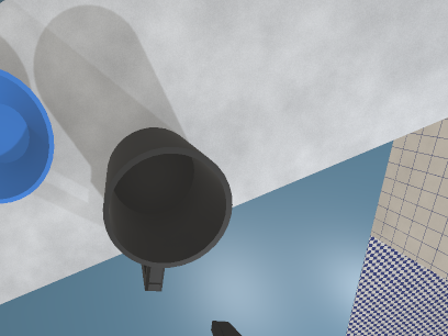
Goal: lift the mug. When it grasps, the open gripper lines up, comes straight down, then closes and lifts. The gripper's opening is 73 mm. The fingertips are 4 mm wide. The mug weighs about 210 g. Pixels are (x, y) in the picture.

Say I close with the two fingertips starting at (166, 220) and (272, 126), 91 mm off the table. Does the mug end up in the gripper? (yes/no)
no
